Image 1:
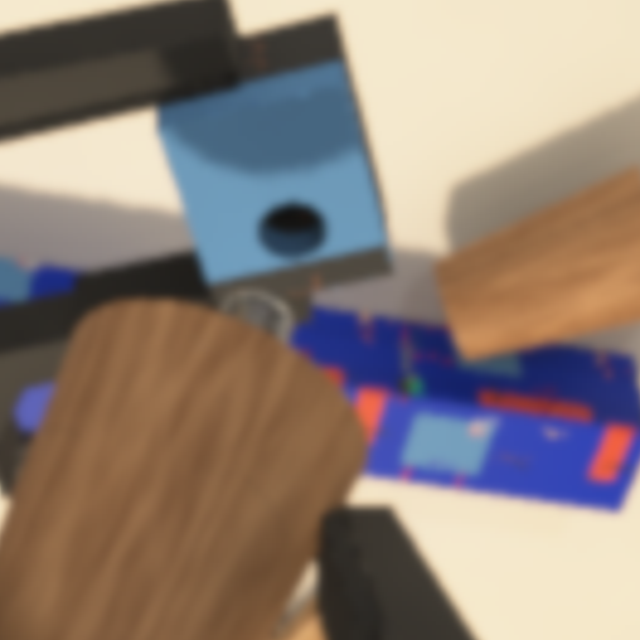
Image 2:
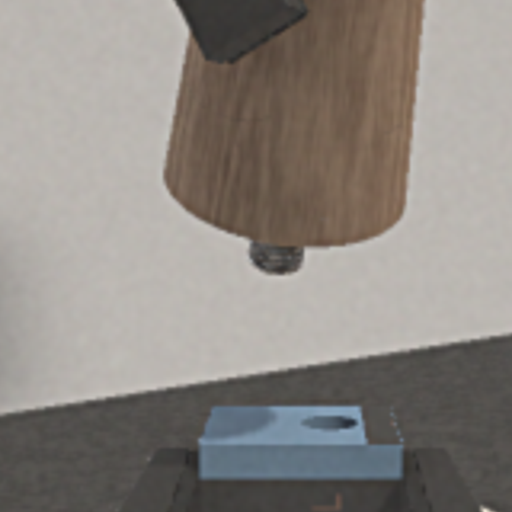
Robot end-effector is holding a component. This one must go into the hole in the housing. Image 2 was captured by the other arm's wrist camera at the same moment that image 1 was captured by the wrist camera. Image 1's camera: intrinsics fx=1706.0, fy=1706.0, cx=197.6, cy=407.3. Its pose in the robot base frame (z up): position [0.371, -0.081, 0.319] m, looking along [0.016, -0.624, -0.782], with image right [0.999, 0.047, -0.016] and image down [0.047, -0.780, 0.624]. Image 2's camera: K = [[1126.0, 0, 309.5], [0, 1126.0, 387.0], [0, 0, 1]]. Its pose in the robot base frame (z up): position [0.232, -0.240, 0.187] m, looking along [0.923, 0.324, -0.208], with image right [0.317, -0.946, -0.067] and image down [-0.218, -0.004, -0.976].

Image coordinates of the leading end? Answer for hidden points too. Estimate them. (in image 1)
(260, 313)
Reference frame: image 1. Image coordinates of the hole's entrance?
(292, 231)
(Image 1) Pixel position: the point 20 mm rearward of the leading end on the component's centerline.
(188, 466)
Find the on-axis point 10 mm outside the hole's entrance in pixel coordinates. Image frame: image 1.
(295, 283)
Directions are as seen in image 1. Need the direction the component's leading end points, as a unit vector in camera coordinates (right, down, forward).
[0.38, -0.78, 0.49]
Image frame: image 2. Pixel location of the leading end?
(275, 261)
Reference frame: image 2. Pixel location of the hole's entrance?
(329, 422)
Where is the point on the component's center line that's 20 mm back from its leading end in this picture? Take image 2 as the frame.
(293, 130)
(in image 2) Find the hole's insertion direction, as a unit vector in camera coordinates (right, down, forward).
[0.00, 0.98, 0.22]
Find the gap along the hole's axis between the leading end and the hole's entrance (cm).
2.38
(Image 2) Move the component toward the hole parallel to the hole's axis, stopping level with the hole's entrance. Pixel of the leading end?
(276, 426)
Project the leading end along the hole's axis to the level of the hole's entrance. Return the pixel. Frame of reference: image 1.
(256, 182)
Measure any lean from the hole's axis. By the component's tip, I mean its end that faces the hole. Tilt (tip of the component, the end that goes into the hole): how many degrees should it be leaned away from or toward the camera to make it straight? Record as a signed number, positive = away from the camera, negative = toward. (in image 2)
-25°
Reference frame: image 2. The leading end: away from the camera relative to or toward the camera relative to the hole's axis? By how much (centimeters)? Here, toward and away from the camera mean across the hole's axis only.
0.23 cm toward
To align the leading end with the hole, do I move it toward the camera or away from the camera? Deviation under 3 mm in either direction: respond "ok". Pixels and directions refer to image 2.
ok
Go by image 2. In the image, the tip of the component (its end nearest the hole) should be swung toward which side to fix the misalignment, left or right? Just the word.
right
